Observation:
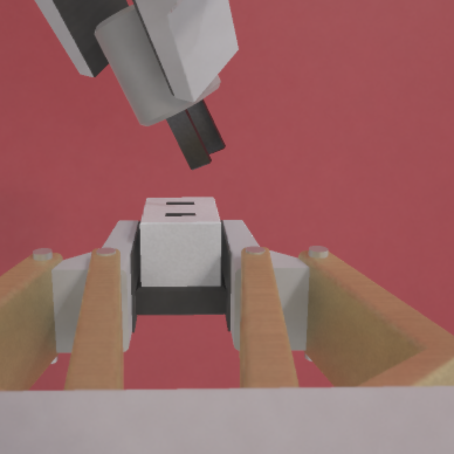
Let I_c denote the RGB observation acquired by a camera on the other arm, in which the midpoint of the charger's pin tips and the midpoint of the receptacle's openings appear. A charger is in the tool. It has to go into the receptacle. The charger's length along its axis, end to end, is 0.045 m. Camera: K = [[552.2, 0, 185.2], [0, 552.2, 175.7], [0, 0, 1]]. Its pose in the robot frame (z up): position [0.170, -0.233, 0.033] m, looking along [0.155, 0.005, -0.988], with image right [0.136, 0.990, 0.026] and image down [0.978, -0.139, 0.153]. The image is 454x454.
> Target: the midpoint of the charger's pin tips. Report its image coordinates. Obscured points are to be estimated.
(209, 158)

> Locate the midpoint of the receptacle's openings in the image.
(180, 208)

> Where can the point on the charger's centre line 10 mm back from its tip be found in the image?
(194, 127)

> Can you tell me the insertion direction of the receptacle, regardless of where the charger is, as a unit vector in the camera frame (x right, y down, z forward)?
[0.01, 0.98, 0.19]

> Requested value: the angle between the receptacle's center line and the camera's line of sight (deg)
76

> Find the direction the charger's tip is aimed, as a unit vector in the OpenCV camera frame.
[0.44, 0.88, 0.18]

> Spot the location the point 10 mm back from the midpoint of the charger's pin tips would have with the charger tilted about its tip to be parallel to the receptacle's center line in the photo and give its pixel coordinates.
(209, 123)

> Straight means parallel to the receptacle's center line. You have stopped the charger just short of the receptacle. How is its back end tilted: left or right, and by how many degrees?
Left, 26°

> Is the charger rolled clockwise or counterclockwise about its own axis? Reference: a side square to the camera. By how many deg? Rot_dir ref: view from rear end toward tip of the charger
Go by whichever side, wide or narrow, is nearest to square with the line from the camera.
26° clockwise

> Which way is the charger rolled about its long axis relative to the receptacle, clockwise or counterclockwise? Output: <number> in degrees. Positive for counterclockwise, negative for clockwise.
-24

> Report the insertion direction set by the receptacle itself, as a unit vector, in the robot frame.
[0.99, -0.13, -0.04]

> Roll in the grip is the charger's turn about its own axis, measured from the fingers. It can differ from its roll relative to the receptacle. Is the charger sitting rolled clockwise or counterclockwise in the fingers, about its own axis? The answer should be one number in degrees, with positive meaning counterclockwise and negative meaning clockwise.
21

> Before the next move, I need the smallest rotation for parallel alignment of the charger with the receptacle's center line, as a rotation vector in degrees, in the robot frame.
[-1, 0, -26]

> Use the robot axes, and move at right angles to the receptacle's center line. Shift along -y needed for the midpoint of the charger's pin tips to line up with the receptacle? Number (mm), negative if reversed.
8.3

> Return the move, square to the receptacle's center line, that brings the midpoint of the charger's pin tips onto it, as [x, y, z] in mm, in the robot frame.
[-1.0, -8.3, 1.8]

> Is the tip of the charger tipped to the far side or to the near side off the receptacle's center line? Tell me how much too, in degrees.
1° to the far side

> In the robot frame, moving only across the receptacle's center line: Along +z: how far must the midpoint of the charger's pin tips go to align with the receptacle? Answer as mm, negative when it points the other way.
1.8
